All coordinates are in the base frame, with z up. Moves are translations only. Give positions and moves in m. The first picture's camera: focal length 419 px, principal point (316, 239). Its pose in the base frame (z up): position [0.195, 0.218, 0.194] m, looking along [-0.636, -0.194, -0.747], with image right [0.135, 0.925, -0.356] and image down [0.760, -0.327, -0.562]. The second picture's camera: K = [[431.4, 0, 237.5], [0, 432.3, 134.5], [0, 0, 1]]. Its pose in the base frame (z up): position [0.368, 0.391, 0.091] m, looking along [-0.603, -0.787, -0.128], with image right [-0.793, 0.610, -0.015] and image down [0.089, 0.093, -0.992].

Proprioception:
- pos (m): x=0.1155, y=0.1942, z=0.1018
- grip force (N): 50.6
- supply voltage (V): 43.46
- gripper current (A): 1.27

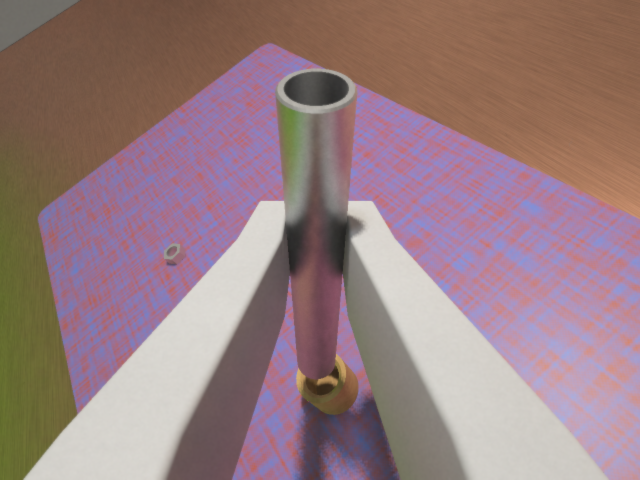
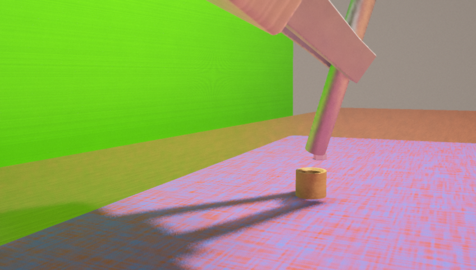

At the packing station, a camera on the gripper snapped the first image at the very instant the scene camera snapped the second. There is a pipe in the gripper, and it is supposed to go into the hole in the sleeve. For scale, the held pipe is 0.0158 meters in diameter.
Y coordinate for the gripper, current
0.1942

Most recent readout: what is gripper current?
1.27 A

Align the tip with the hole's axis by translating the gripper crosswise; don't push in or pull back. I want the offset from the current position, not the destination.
x=0.0000, y=-0.0041, z=0.0000

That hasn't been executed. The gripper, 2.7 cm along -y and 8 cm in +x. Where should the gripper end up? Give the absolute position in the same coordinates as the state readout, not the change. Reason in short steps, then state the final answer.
Now at x=0.1155, y=0.1942, z=0.1018
Move by x=0.0800, y=-0.0270, z=0.0000
x: 0.1155 + 0.0800 = 0.1955
y: 0.1942 - 0.0270 = 0.1672
z: 0.1018 + 0.0000 = 0.1018
Final answer: x=0.1955, y=0.1672, z=0.1018
